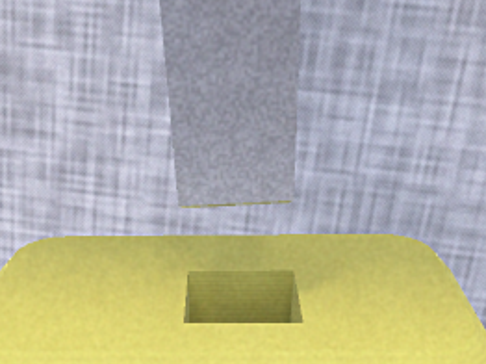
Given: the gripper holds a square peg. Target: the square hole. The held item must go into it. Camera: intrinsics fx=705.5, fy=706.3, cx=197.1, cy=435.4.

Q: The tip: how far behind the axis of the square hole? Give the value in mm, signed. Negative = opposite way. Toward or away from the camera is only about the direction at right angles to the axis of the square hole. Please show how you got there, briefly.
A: Tip at [235, 181], square hole at [241, 295]
Gap along the axis ≈ 8.9 mm
Pushed straight in, it lands at [233, 284]
Its miss has a component of 10.2 px away from the viewer
Scale that way ≈ 5.29 px/mm
Offset = 10.2 / 5.29 = 1.9 mm
Answer: 1.9
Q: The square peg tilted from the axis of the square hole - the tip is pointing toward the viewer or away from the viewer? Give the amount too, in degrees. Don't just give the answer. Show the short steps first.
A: If it were straight, the square peg would be seen about 72° from end-on
It's seen about 65° from end-on
Its tail end leans 72 - 65 = 7° toward the viewer, so its tip points away from the viewer
Answer: 7° away
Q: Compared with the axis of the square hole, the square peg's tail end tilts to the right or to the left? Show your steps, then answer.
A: Tip at [235, 181]
10 mm back along its center line: [230, 43]
If it were straight, that would be at [236, 39]
The difference has a component of 5.7 px to the left
At about 14.27 px/mm, that's 5.7 / 14.27 = 0.4 mm
Its tail end leans asin(0.4 / 10) = 2° that way, so its tip points to the right
Answer: Left
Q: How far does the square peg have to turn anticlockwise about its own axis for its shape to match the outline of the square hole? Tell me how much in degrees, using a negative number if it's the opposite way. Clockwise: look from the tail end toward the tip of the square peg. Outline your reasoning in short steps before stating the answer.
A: Across its tip, its midline runs from [180, 184] to [289, 178]
Matched to the square hole, that would run from [180, 184] to [289, 178]
So it's rolled about 0°
Answer: 0
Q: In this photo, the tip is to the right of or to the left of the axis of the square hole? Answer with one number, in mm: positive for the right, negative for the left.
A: -0.7
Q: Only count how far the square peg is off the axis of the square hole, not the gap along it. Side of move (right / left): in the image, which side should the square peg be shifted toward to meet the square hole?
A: Right
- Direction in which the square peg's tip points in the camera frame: [0.07, 0.71, 0.71]
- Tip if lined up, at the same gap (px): [244, 190]
